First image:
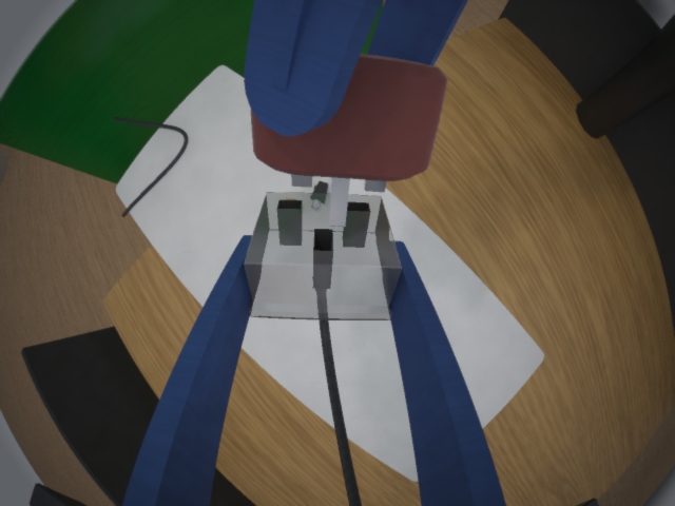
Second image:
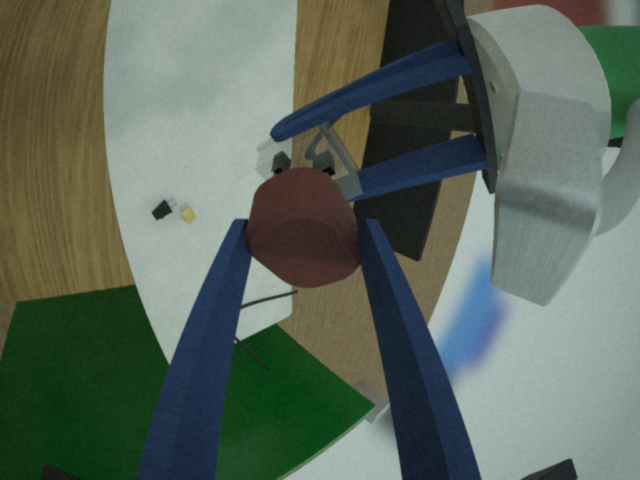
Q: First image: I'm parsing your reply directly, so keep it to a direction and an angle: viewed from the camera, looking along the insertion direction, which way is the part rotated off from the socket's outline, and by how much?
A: clockwise 3°

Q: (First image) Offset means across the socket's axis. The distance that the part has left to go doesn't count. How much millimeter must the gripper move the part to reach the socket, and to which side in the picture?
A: 3.6 mm to the left

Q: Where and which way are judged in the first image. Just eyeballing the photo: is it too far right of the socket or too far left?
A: It's too far right.
